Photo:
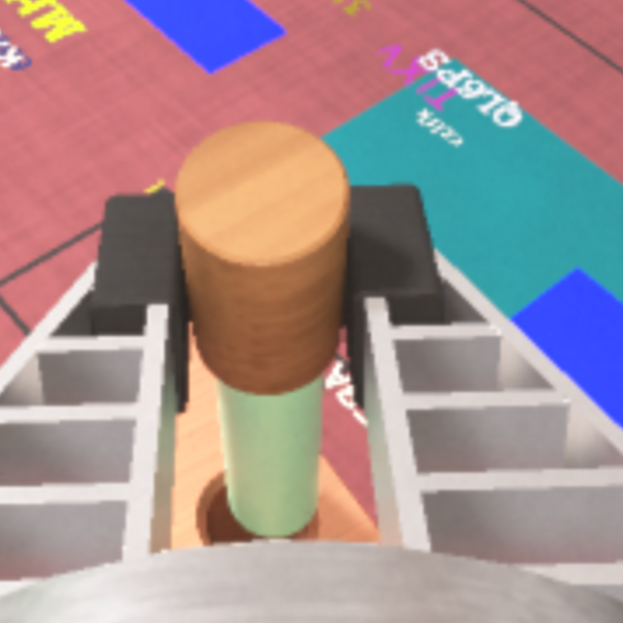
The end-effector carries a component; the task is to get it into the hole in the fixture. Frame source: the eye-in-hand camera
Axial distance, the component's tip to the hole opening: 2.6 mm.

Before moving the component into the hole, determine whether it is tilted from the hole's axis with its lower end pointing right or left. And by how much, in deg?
5° right
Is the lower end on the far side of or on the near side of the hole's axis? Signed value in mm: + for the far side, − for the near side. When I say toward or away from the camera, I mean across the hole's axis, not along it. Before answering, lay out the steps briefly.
Lower end at [273, 495], hole at [257, 517]
Gap along the axis ≈ 2.6 mm
Pushed straight in, it lands at [272, 503]
Its miss has a component of 17.0 px to the far side
Scale that way ≈ 5.66 px/mm
Offset = 17.0 / 5.66 = 3.0 mm
=> 3.0
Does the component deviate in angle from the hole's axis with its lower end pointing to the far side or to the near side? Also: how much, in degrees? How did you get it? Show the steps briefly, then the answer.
If it were straight, the component would be seen about 29° from end-on
It's seen about 22° from end-on
Its upper end leans 29 - 22 = 7° to the near side, so its lower end points to the far side
=> 7° to the far side
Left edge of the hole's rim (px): [207, 508]
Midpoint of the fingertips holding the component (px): [264, 244]
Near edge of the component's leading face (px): [267, 532]
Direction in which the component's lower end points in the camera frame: [0.05, 0.58, 0.81]
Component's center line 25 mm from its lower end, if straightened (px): [288, 412]
